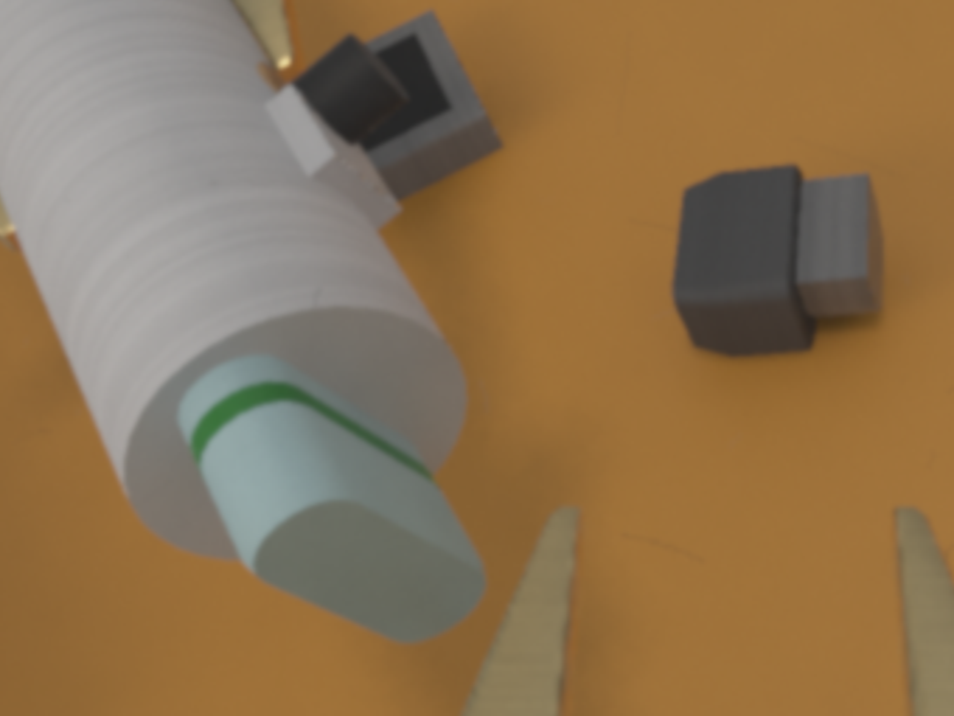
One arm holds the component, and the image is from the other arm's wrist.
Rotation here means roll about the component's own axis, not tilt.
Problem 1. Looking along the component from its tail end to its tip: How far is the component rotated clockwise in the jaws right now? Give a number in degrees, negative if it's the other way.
12

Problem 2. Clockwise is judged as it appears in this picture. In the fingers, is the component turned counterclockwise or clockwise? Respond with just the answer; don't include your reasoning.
counterclockwise
